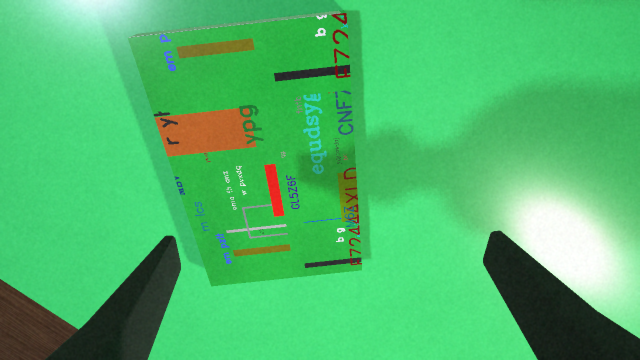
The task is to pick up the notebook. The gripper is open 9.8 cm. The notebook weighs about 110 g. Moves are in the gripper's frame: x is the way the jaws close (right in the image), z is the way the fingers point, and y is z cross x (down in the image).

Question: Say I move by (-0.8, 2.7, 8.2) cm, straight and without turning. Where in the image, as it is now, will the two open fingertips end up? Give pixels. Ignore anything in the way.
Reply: (215, 190) and (395, 188)

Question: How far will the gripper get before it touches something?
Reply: About 7.0 cm

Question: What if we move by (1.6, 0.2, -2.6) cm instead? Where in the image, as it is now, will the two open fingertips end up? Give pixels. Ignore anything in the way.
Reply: (214, 322) and (587, 312)

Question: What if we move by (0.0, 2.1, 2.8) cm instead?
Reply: (207, 246) and (445, 242)
